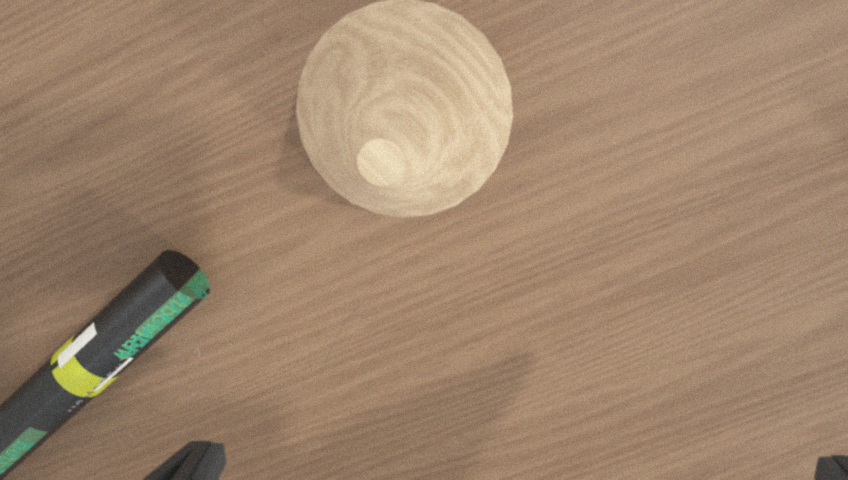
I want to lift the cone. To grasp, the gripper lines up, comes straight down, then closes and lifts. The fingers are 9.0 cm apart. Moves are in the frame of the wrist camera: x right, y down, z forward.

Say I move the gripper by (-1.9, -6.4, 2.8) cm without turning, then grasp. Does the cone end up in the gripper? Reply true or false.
false
